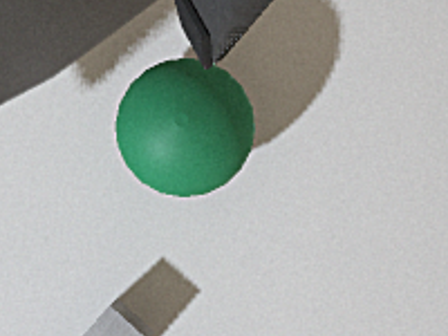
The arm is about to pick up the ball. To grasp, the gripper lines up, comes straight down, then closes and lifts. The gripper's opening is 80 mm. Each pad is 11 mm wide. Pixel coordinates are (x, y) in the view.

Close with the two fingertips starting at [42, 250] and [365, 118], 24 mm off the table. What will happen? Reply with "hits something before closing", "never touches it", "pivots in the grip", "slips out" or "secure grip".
slips out
